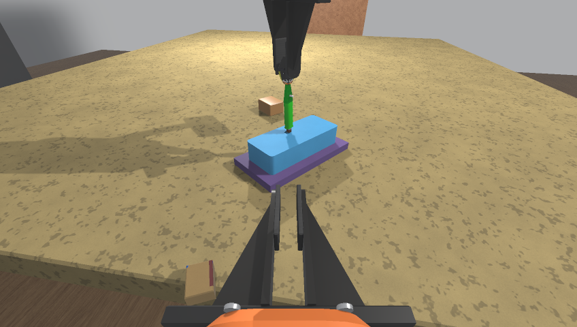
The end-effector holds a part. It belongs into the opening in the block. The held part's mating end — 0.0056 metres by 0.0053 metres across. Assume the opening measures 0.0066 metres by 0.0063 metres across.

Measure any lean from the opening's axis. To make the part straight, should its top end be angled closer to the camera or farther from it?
It should be angled farther from the camera.
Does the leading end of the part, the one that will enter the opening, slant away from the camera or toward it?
away
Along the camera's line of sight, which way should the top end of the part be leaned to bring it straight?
Away from the camera
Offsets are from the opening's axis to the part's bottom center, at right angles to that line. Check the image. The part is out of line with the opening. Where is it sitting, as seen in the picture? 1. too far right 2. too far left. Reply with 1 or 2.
1
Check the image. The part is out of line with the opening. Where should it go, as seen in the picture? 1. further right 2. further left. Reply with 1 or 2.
2
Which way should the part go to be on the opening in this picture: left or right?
left
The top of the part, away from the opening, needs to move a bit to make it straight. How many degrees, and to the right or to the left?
2° to the right
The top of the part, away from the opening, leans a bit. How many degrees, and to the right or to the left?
2° to the left
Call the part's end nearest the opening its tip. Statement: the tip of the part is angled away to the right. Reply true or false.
true
